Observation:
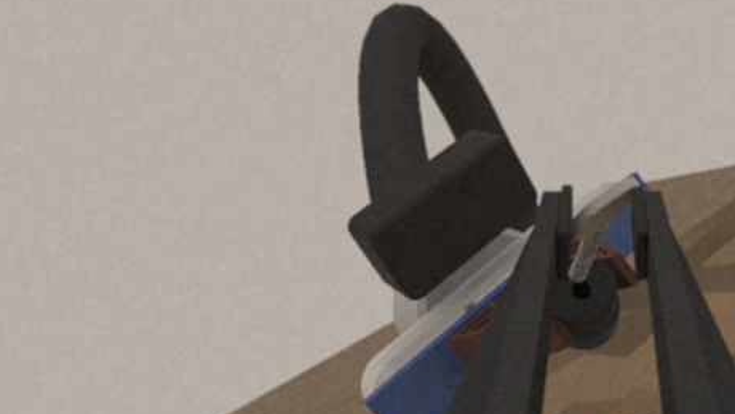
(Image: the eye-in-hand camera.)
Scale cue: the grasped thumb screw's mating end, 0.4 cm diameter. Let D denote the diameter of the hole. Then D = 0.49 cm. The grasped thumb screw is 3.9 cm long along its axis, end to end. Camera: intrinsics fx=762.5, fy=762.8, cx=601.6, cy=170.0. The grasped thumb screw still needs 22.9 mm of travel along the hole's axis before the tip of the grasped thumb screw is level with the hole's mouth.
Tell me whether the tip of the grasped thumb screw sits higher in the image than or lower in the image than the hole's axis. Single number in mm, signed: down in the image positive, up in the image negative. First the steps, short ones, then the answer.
Leading end at [577, 274], hole at [581, 290]
Gap along the axis ≈ 22.9 mm
Pushed straight in, it lands at [580, 295]
Its miss has a component of 4.7 px down in the image
Scale that way ≈ 3.86 px/mm
Offset = 4.7 / 3.86 = 1.2 mm
So: +1.2
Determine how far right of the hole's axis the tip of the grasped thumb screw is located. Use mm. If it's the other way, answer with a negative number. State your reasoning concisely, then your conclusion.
Leading end at [577, 274], hole at [581, 290]
Gap along the axis ≈ 22.9 mm
Pushed straight in, it lands at [580, 295]
Its miss has a component of 1.5 px left
Scale that way ≈ 3.89 px/mm
Offset = 1.5 / 3.89 = 0.4 mm
So: -0.4
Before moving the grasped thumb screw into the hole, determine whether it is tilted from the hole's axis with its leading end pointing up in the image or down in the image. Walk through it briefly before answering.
Leading end at [577, 274]
30 mm back along its center line: [602, 215]
If it were straight, that would be at [572, 238]
The difference has a component of 24.6 px up in the image
At about 4.96 px/mm, that's 24.6 / 4.96 = 5.0 mm
Its rear end leans asin(5.0 / 30) = 10° that way, so its leading end points down in the image
So: Down
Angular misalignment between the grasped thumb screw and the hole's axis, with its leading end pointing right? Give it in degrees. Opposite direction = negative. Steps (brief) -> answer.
Leading end at [577, 274]
30 mm back along its center line: [602, 215]
If it were straight, that would be at [572, 238]
The difference has a component of 29.4 px right
At about 5.16 px/mm, that's 29.4 / 5.16 = 5.7 mm
Its rear end leans asin(5.7 / 30) = 11° that way, so its leading end points left
So: -11
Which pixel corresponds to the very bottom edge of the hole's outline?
[581, 299]
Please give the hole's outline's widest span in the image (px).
19 px
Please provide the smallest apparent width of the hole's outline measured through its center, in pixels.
19 px
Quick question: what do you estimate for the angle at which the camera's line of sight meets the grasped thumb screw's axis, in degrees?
24°
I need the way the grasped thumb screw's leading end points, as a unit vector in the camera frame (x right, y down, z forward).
[-0.19, 0.50, 0.85]
